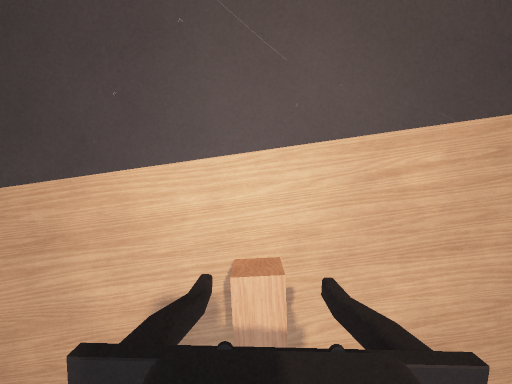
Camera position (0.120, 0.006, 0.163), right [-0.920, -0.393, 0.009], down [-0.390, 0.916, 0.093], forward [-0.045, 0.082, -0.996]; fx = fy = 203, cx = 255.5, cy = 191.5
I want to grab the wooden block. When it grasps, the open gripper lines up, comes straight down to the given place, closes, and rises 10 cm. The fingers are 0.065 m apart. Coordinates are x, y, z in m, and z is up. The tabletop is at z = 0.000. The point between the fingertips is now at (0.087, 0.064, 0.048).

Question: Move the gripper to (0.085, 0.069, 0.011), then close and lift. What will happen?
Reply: It's held firmly, and lifts cleanly.

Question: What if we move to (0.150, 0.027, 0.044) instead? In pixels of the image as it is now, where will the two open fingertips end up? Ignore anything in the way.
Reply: (136, 184) and (248, 188)

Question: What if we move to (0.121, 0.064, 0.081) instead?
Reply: (119, 296) and (273, 300)

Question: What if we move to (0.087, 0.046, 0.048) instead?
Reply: (224, 256) and (334, 259)

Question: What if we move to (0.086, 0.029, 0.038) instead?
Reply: (237, 227) and (341, 230)

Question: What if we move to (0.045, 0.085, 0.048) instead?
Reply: (263, 339) and (369, 341)

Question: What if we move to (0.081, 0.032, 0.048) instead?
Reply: (242, 238) and (354, 242)
